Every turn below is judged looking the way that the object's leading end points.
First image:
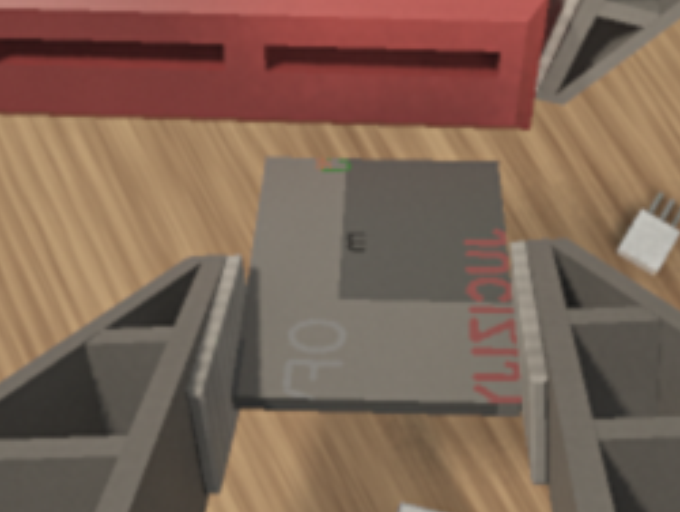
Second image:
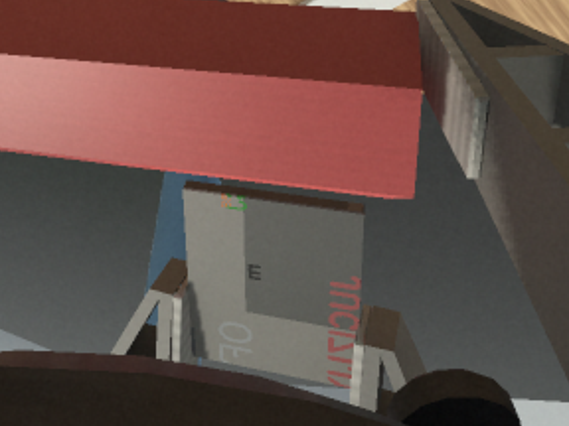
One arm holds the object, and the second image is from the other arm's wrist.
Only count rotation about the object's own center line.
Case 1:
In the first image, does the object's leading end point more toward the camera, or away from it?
away

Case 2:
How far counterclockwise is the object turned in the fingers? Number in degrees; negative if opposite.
-5
